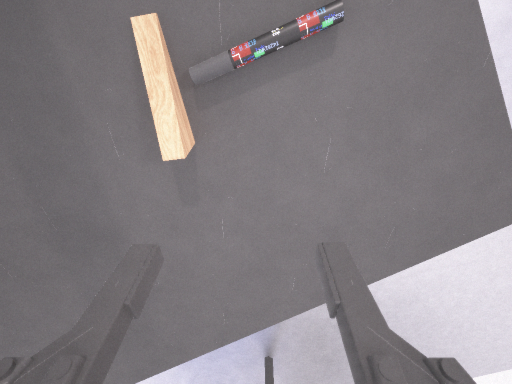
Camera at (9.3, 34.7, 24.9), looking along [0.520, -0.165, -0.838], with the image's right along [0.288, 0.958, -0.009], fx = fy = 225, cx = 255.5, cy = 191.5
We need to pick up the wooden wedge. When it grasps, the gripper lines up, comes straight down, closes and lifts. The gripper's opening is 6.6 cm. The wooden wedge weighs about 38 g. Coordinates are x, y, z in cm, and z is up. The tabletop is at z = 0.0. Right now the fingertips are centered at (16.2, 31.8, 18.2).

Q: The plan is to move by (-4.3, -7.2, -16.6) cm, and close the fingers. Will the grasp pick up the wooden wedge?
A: Yes

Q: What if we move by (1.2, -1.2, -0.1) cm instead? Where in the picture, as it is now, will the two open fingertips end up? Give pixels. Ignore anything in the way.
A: (152, 273) and (292, 272)

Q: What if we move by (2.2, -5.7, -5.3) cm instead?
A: (133, 231) and (224, 230)

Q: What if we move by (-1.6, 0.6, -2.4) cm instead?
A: (174, 189) and (312, 187)

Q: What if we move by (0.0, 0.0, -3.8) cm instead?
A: (186, 200) and (301, 199)
